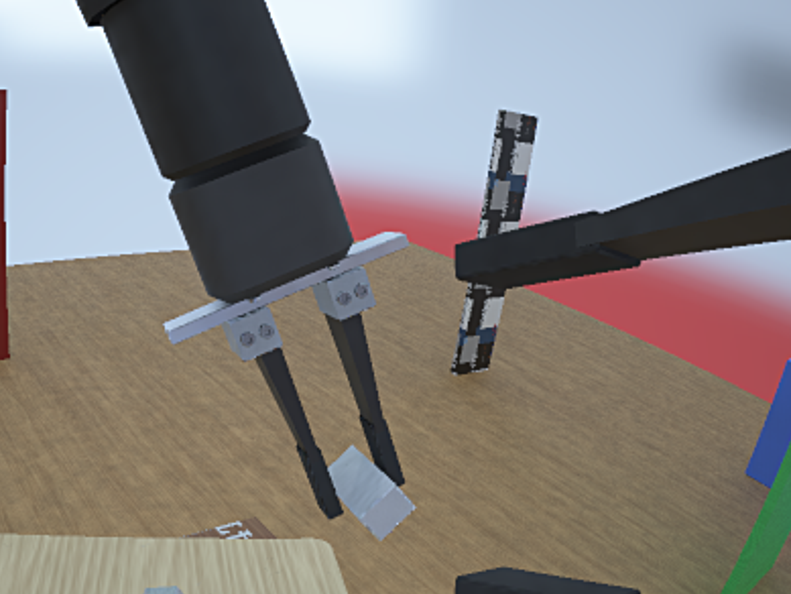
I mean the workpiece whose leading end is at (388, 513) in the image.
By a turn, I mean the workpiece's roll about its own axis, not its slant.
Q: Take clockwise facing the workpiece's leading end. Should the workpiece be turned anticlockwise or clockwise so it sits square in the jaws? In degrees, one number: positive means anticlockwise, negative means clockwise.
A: -21
